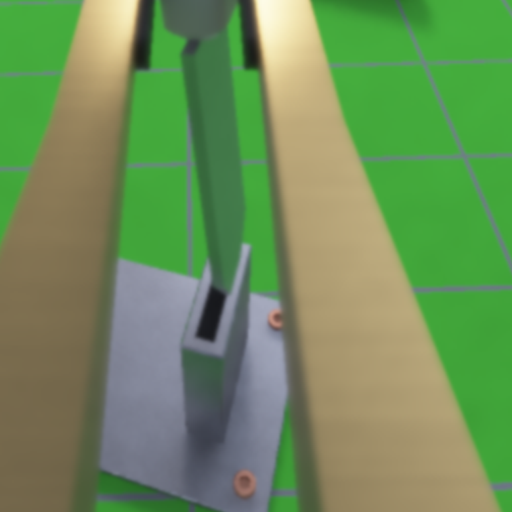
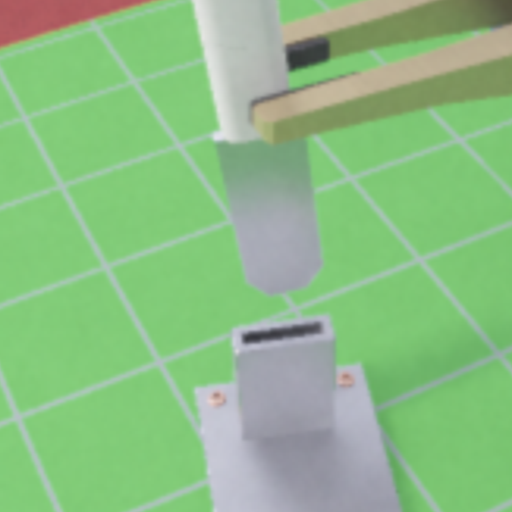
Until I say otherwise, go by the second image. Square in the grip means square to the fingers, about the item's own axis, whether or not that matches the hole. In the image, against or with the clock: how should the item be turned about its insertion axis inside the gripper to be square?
against the clock
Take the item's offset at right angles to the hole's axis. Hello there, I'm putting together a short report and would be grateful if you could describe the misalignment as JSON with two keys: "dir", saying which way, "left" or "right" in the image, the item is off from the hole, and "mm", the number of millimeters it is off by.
{"dir": "right", "mm": 2}
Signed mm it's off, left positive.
-2 mm
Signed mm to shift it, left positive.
2 mm
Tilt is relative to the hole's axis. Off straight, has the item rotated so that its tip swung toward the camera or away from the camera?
Away from the camera
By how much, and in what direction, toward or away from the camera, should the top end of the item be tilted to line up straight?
7.5° away from the camera
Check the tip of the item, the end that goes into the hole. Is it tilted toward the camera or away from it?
Away from it
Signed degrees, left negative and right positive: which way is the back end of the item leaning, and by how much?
-4.9°
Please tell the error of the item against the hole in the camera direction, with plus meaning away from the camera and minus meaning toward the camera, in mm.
+4 mm
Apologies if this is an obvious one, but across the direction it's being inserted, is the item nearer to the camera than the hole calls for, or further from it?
further
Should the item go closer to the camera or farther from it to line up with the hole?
Closer
